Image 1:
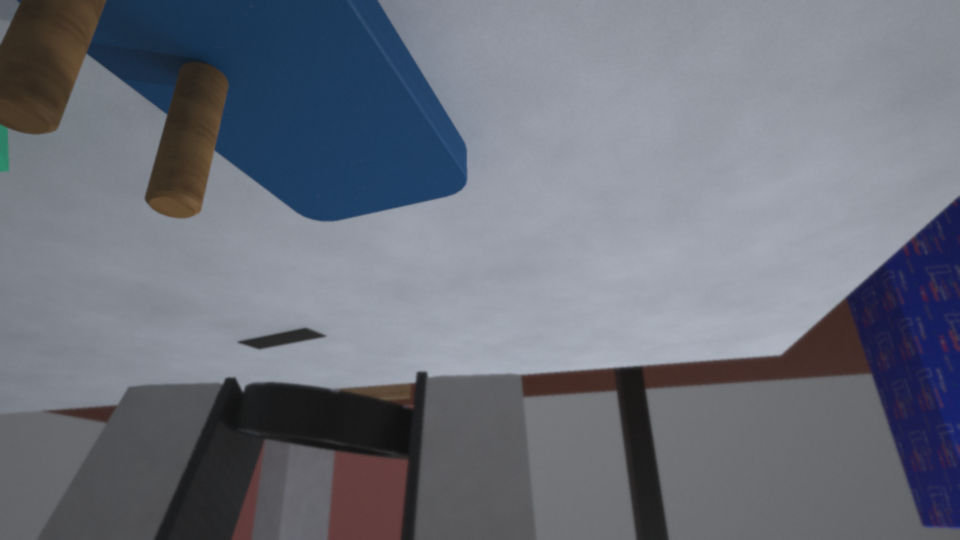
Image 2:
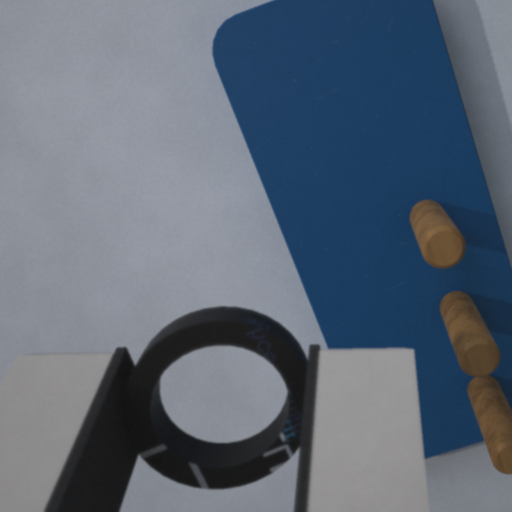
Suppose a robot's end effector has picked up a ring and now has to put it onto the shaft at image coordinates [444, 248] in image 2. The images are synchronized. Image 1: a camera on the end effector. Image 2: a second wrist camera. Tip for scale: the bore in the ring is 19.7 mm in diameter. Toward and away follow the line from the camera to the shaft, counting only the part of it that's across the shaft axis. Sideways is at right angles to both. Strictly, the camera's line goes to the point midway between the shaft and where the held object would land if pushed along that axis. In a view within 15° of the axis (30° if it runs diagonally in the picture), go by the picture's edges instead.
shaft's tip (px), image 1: [172, 208]
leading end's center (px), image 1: [337, 402]
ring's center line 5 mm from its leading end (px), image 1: [329, 435]
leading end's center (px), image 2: [225, 387]
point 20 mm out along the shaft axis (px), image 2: [458, 275]
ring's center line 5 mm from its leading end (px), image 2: [222, 403]
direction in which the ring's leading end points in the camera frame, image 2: [-0.17, -0.22, 0.96]
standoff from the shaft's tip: 42.9 mm
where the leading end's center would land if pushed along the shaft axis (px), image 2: [271, 293]
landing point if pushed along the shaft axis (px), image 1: [356, 171]
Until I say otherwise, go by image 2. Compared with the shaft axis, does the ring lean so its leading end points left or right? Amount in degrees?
left, 9°
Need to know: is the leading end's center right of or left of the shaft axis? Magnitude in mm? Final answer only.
left, 39.8 mm
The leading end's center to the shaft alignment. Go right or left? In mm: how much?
right, 39.8 mm
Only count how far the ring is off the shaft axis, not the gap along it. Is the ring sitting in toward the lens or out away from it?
out
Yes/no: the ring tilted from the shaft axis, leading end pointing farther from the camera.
yes
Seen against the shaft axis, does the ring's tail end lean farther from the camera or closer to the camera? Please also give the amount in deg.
closer, 2°
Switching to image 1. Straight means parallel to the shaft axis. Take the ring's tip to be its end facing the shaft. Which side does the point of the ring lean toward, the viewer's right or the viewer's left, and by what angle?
The viewer's right, 8°
